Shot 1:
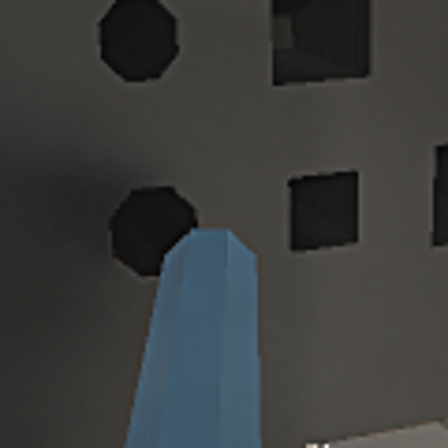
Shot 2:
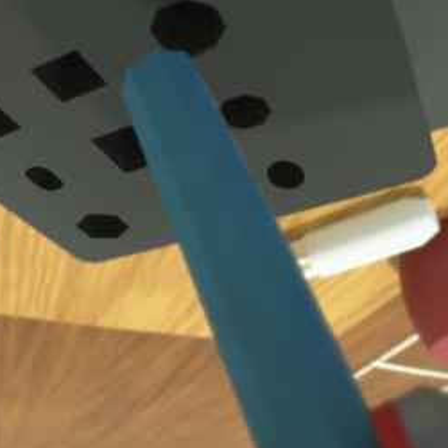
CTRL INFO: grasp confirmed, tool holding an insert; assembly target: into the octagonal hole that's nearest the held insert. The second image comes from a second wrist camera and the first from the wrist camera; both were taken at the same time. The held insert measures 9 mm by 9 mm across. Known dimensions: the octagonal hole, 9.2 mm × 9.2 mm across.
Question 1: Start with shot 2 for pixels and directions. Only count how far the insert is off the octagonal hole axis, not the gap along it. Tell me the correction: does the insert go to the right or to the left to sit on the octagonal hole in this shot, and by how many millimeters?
To the right, 3.5 millimeters
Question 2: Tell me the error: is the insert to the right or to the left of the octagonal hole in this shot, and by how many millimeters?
To the left, 3.5 millimeters
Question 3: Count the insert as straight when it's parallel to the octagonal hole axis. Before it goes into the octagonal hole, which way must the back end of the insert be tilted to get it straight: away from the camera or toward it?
The back end must be tilted 9° away from the camera.
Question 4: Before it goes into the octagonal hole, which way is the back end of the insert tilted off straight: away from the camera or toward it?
The back end is tilted 9° toward the camera.
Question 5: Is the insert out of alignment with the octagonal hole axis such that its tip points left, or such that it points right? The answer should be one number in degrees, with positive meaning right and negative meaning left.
-16
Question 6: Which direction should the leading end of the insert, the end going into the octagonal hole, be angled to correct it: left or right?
right
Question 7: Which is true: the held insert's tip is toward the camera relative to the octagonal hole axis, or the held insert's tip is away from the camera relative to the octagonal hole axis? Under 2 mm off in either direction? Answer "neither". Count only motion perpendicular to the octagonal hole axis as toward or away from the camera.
neither
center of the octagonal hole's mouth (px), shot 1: (155,233)
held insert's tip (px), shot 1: (211,275)
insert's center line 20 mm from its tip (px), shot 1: (204,350)
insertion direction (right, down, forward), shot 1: [-0.35, -0.46, 0.82]
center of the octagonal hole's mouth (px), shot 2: (187,29)
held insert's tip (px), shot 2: (160,82)
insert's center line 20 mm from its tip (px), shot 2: (215,203)
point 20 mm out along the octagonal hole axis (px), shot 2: (191,152)
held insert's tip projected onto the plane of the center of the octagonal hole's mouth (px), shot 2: (161,27)
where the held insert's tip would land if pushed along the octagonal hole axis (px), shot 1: (184,248)
